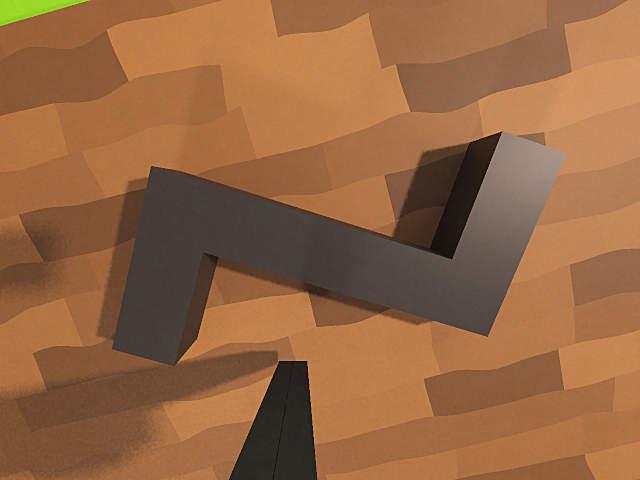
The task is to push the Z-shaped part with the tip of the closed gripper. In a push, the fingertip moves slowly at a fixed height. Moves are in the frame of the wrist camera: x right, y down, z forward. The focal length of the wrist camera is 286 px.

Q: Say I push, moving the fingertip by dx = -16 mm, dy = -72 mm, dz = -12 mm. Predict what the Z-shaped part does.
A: It slides, and turns clockwise by about 20° (seen from above).

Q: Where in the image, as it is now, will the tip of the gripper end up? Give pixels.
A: (250, 194)

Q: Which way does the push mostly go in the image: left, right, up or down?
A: up

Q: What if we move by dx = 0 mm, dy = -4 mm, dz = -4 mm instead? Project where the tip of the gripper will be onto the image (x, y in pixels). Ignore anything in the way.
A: (292, 361)

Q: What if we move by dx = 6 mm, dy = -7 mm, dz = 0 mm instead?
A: (307, 349)
